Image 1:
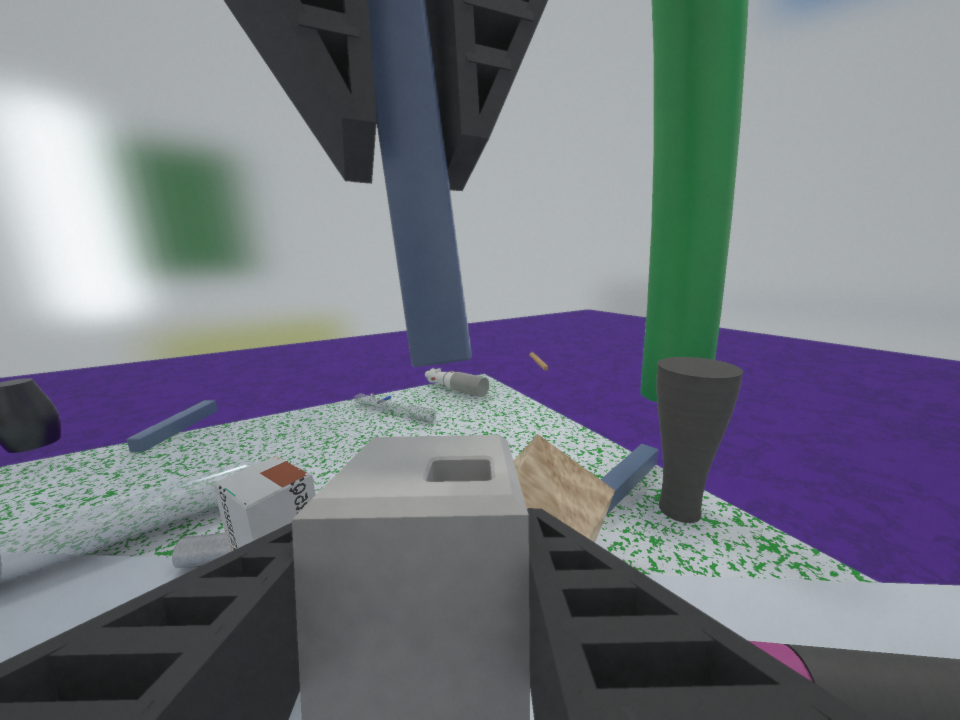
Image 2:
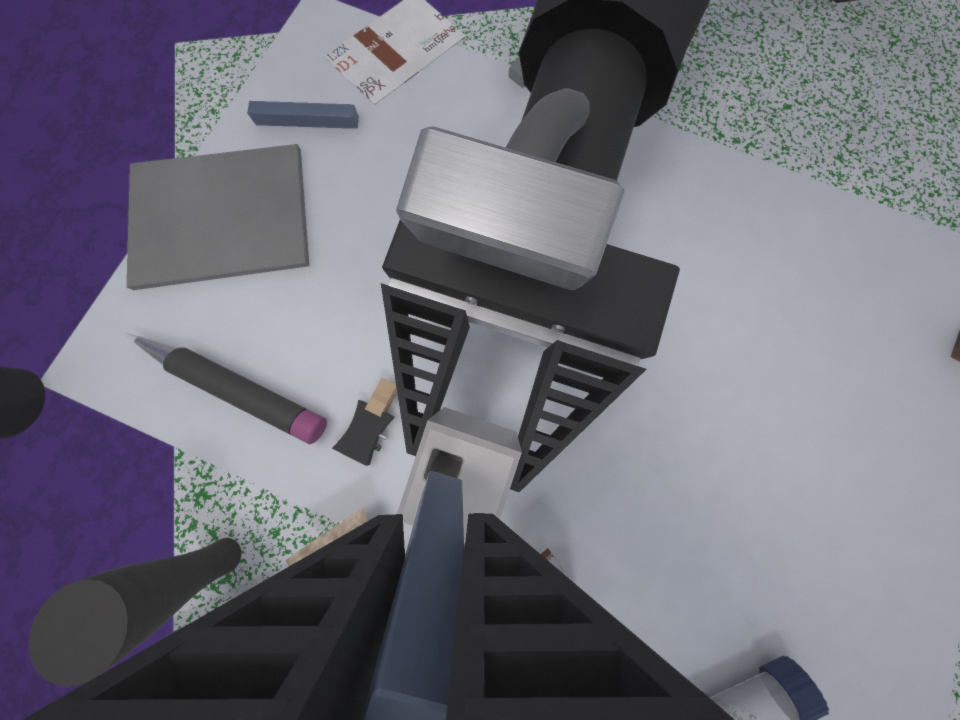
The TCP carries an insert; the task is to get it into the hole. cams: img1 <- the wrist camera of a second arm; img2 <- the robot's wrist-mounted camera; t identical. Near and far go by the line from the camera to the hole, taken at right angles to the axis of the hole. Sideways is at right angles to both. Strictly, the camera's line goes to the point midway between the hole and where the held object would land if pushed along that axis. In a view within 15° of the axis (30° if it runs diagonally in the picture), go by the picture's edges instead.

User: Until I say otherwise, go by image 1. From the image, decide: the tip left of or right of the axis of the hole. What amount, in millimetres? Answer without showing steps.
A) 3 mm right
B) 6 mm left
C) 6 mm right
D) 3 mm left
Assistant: D
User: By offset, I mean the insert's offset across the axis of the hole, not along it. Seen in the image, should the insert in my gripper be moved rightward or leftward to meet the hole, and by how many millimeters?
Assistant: Rightward, 3 mm
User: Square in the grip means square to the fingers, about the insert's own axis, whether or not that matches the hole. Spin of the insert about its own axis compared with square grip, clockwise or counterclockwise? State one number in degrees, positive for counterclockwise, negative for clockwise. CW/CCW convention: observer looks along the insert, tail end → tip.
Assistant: -18.9
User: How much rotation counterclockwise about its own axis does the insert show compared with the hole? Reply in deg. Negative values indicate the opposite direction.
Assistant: 0.4
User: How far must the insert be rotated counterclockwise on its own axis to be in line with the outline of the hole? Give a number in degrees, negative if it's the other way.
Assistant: -0.4
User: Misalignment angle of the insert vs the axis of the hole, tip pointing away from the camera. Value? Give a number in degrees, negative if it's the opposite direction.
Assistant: 0.8
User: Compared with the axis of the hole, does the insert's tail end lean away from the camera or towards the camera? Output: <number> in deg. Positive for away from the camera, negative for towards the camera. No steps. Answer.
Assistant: -0.8
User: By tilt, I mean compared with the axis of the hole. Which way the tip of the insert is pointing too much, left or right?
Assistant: It points too much to the right.
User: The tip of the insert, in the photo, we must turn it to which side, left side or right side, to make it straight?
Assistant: left
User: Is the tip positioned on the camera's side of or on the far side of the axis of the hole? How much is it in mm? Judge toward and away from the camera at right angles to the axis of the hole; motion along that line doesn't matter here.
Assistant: 0 mm
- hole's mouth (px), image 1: [460, 467]
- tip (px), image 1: [443, 361]
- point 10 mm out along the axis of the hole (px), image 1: [459, 413]
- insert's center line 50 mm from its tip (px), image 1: [403, 64]
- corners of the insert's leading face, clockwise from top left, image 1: [414, 367], [422, 362], [469, 355], [469, 360]
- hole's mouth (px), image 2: [443, 469]
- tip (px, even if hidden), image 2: [441, 491]
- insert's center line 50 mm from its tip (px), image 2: [424, 619]
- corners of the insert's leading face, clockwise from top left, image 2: [430, 471], [461, 480], [451, 511], [420, 502]
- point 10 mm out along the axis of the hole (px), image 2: [438, 478]
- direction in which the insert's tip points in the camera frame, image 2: [-0.06, 0.00, 1.00]
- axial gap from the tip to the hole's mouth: 19 mm
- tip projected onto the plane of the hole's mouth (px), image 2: [450, 470]
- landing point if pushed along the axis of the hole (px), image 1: [446, 468]
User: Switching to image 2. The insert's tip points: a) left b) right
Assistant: a
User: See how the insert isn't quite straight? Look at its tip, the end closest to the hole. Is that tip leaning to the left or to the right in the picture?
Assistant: Left
